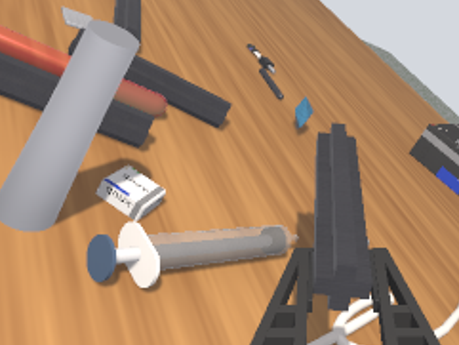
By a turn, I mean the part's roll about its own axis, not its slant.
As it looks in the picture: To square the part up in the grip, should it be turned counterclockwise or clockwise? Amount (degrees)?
Counterclockwise, 7.5 degrees
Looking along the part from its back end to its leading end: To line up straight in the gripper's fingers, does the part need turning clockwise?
No
